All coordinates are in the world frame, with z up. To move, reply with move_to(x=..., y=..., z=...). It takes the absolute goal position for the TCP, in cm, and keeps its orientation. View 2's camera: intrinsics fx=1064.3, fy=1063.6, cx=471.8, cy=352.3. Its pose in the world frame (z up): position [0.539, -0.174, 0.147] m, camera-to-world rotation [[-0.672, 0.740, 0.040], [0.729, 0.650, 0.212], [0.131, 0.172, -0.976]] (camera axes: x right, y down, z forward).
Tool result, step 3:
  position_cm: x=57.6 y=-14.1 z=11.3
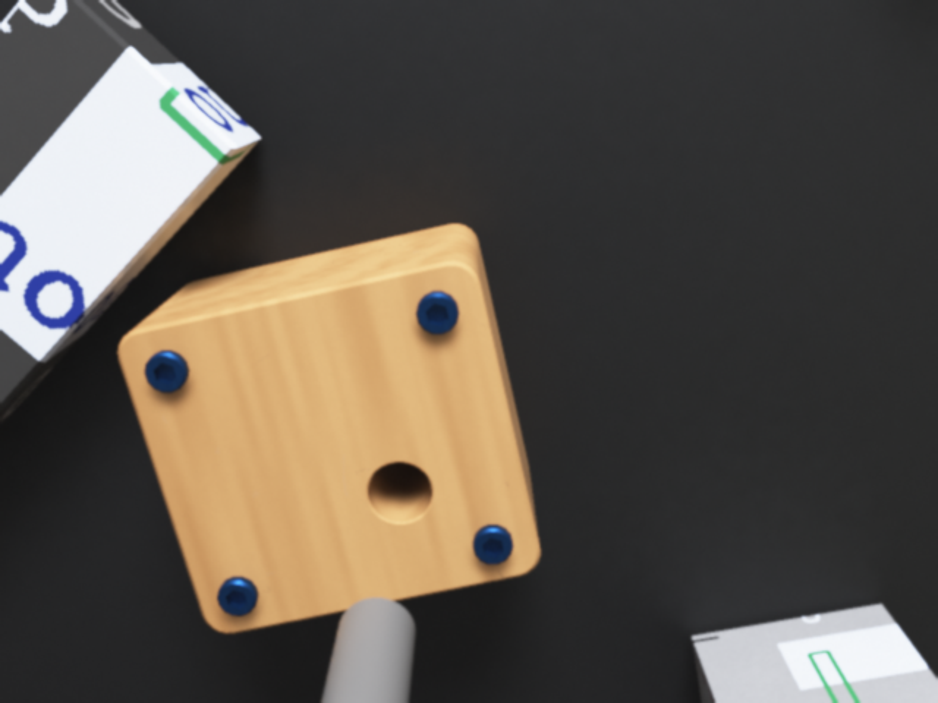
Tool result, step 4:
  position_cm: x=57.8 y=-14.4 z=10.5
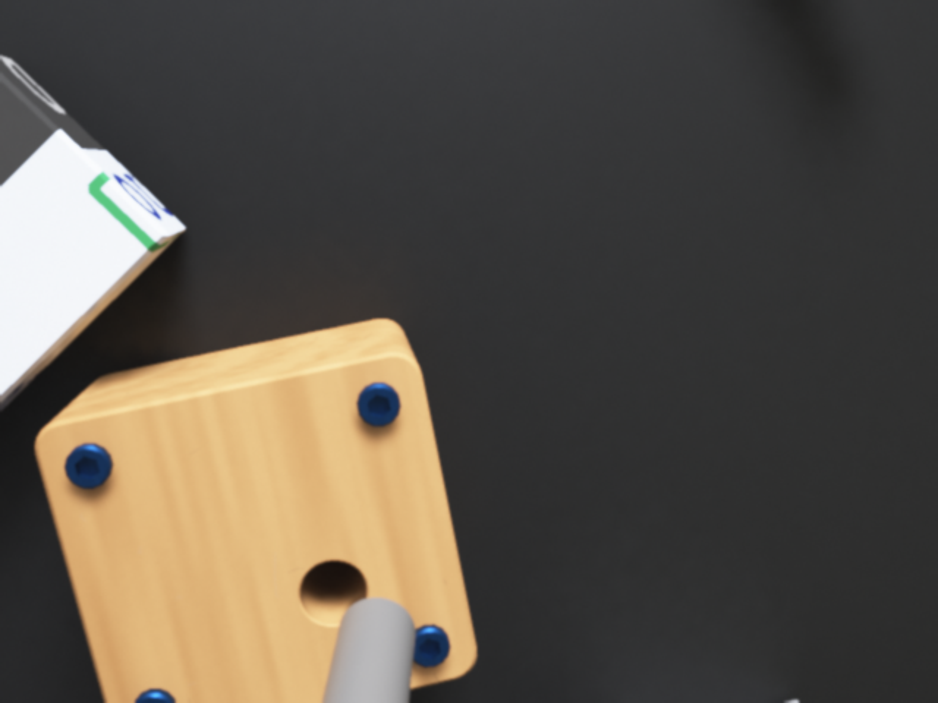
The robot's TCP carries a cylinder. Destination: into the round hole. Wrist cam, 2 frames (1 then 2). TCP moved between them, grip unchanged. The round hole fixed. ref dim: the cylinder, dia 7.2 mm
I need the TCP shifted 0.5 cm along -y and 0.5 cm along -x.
move_to(x=57.3, y=-14.9, z=10.5)
